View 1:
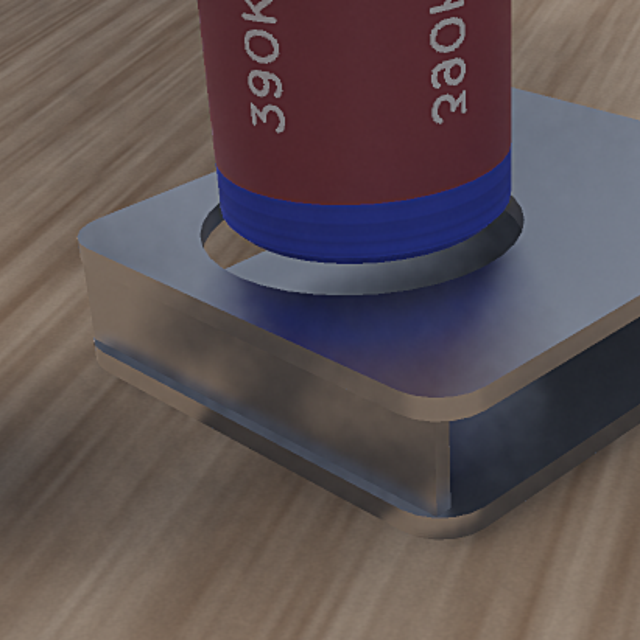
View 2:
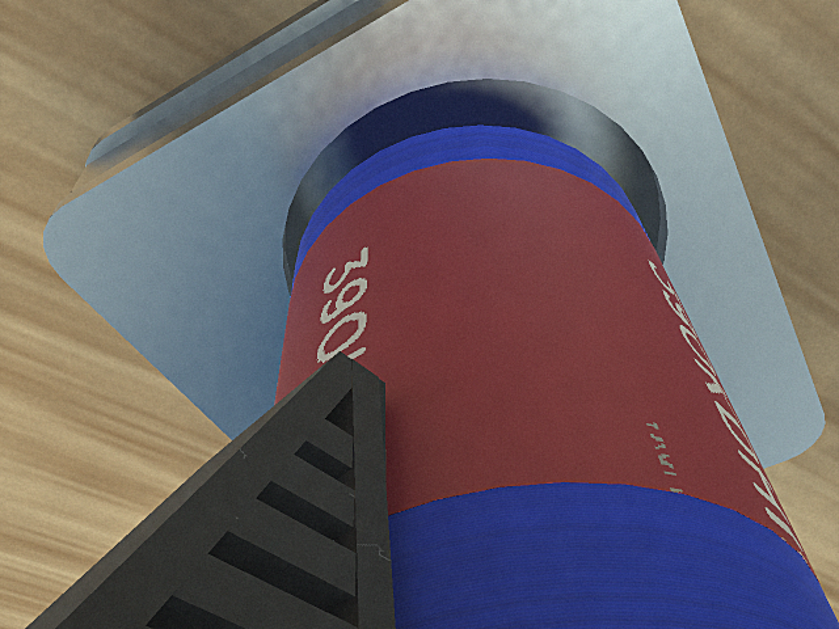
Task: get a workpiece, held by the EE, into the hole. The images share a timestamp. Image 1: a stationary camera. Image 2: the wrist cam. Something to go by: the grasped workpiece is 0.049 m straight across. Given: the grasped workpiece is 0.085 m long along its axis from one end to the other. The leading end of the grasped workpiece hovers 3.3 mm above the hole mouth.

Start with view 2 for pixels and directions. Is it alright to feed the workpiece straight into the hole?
Yes. It's lined up and straight, so guide it straight in.

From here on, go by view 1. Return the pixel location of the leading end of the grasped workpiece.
(365, 205)

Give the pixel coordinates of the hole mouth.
(361, 221)

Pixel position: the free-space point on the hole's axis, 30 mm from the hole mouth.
(352, 50)

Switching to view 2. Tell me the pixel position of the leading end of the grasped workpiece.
(469, 280)

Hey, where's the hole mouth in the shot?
(475, 263)

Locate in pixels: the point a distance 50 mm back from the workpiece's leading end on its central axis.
(516, 588)

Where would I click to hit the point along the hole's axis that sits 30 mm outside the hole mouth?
(499, 409)

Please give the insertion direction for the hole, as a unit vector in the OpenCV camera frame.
[-0.04, -0.61, 0.79]

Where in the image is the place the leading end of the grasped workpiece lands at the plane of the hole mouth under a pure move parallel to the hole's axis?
(467, 267)

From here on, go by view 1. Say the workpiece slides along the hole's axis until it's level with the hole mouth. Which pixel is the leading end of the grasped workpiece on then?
(366, 223)
